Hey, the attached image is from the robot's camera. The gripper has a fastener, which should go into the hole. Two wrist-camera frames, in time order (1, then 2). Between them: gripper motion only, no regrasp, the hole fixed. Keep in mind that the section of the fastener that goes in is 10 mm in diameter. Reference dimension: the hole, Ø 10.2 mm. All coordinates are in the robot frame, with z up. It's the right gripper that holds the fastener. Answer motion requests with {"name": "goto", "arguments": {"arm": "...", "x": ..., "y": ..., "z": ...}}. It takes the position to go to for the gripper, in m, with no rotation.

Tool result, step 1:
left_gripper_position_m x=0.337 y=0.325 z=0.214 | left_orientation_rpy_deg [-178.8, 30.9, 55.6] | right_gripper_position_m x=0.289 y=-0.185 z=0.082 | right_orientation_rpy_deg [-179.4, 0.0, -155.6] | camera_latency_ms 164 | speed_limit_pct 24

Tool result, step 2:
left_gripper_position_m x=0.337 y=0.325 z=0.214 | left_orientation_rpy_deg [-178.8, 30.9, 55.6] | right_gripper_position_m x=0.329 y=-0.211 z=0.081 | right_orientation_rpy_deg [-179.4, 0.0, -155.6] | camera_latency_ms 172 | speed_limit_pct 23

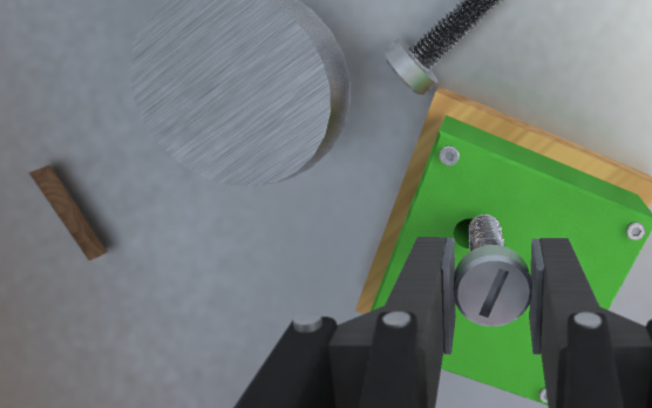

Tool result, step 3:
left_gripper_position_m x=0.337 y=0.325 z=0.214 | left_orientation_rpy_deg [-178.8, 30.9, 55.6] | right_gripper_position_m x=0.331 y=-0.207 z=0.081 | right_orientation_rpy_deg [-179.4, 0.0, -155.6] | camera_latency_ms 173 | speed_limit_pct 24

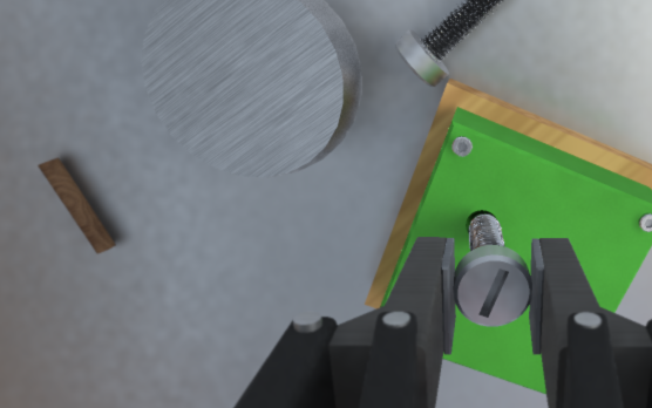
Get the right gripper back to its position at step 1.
{"name": "goto", "arguments": {"arm": "right", "x": 0.289, "y": -0.185, "z": 0.082}}

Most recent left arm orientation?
[-178.8, 30.9, 55.6]

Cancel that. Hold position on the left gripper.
{"name": "goto", "arguments": {"arm": "left", "x": 0.337, "y": 0.325, "z": 0.214}}
